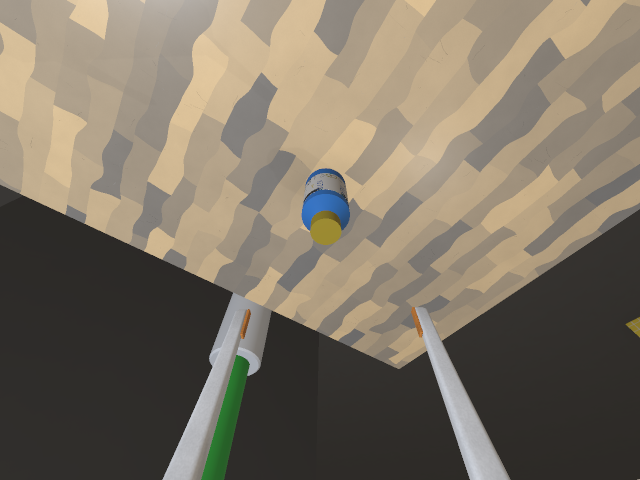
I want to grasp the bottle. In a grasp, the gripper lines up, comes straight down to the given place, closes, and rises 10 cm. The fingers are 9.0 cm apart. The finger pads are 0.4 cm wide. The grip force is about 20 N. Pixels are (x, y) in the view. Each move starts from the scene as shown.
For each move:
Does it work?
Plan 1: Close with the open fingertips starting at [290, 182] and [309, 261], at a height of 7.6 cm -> No
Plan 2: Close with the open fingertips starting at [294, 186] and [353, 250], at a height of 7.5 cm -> Yes
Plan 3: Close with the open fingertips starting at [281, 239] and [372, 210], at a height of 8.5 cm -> Yes
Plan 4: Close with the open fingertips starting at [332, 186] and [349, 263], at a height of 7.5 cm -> No
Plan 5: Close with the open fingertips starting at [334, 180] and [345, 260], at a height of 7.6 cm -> No
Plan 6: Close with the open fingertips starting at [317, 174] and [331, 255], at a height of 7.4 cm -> Yes
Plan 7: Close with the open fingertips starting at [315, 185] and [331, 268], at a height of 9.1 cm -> Yes
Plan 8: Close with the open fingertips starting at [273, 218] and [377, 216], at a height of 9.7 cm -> No
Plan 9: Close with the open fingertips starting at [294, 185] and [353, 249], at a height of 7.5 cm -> Yes
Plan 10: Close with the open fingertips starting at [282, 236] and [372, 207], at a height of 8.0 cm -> Yes
